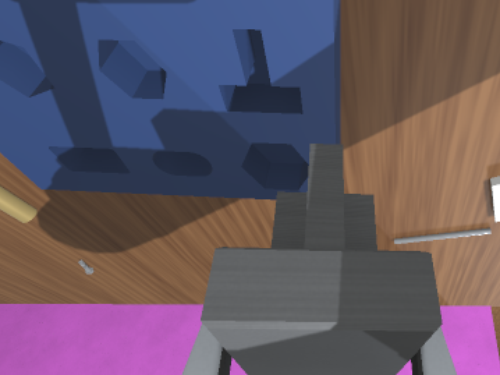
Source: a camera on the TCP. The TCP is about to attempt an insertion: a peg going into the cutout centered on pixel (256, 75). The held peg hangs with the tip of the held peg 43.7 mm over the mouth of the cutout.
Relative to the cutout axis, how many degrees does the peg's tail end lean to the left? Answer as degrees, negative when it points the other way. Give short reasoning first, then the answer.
Tip at [325, 181]
50 mm back along its center line: [322, 354]
If it were straight, that would be at [307, 353]
The difference has a component of 13.9 px to the right
At about 4.48 px/mm, that's 13.9 / 4.48 = 3.1 mm
Its tail end leans asin(3.1 / 50) = 4° that way, so its tip points to the left
Answer: -4
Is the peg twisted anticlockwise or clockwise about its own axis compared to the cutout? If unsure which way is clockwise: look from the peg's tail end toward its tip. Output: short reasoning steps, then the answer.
Across its tip, its midline runs from [278, 180] to [373, 183]
Matched to the cutout, that would run from [278, 182] to [373, 181]
So it's rolled about 3° clockwise
Answer: Clockwise
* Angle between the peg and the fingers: 0 degrees
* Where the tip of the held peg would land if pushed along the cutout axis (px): [335, 88]
